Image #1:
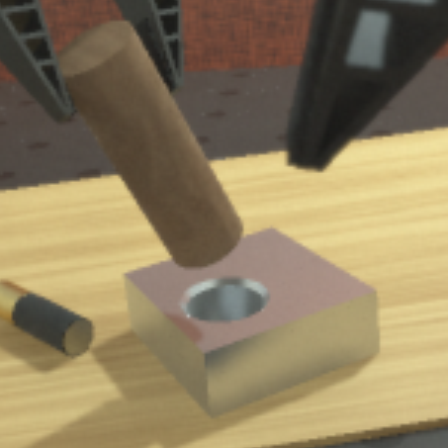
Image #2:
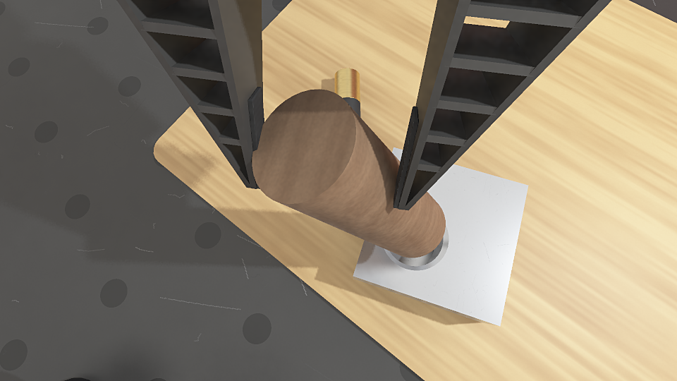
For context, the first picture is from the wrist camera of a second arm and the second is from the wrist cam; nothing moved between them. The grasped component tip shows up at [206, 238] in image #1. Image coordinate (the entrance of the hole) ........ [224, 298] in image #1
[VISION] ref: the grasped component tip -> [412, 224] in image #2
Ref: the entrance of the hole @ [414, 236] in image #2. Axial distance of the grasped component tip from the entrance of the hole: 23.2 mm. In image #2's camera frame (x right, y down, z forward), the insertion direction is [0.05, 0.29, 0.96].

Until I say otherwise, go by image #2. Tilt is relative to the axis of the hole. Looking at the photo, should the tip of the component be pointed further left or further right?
It should be pointed further left.

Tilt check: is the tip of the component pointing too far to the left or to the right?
right

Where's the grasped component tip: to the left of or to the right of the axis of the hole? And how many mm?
4.5 mm left

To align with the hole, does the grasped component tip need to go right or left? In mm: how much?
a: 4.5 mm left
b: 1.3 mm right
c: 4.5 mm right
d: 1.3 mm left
c

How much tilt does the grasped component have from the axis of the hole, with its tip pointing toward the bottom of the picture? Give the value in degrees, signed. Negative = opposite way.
2

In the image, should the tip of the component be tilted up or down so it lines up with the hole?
up
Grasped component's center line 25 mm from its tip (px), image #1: [172, 182]
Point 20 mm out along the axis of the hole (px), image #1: [218, 243]
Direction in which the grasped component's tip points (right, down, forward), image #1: [0.44, 0.75, 0.49]
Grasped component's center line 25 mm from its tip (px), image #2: [389, 208]
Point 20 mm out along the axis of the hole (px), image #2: [422, 228]
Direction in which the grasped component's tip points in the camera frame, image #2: [0.47, 0.29, 0.83]
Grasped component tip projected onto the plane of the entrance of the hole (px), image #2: [404, 234]
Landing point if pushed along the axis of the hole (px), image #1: [213, 303]

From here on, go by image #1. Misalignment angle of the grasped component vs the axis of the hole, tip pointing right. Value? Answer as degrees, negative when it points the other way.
19

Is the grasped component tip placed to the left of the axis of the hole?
Yes

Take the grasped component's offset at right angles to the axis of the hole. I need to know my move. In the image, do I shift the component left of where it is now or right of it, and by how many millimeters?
Right of it, 3.7 mm
